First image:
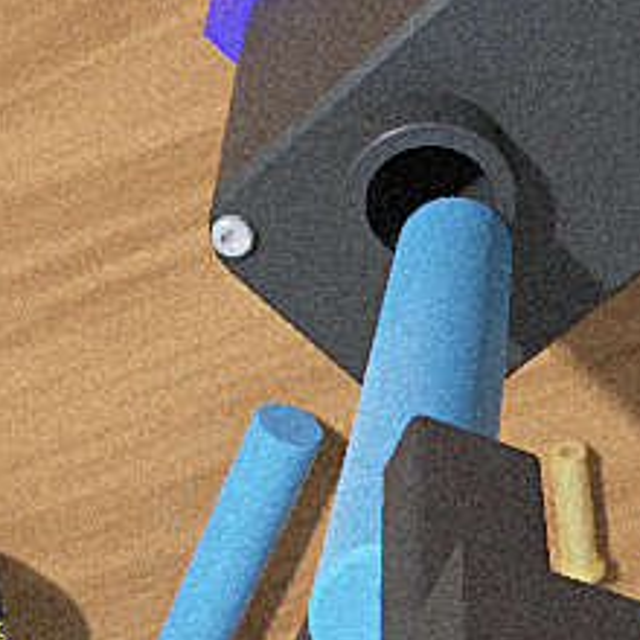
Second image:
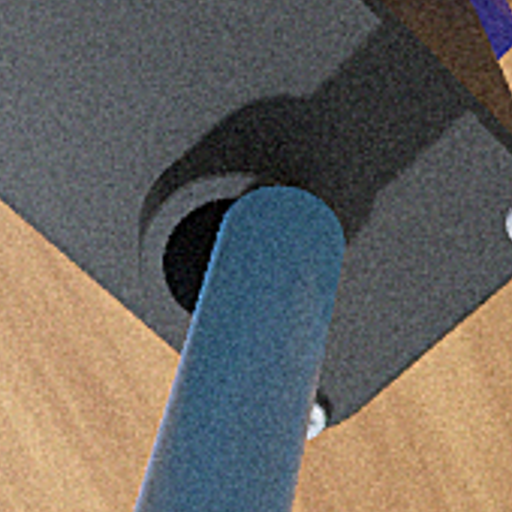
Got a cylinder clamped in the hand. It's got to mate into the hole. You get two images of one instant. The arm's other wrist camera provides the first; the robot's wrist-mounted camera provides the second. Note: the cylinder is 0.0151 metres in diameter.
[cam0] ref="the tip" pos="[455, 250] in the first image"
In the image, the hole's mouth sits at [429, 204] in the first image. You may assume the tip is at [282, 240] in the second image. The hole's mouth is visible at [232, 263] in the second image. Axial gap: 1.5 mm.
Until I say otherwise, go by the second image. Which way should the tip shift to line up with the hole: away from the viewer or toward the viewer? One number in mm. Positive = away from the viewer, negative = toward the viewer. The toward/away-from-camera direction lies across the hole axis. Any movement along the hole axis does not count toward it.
3
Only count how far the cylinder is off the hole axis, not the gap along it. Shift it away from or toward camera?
Away
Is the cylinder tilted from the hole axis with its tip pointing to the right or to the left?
right
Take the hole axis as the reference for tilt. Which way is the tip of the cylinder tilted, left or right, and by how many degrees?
Right, 11 degrees
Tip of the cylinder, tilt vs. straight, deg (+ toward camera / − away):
3°
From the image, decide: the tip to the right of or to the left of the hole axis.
right
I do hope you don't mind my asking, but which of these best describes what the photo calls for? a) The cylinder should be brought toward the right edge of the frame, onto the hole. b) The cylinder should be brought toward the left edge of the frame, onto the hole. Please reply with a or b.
b
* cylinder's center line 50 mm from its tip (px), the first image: [431, 402]
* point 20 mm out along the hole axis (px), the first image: [431, 282]
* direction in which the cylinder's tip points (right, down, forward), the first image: [0.07, -0.41, 0.91]
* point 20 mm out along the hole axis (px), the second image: [238, 338]
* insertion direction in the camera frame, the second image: [0.00, -0.57, 0.82]
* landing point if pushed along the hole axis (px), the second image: [281, 235]
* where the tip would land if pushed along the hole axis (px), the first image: [455, 245]
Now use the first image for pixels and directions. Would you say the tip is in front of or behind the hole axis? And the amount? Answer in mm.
behind, 6 mm
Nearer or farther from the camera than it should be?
farther
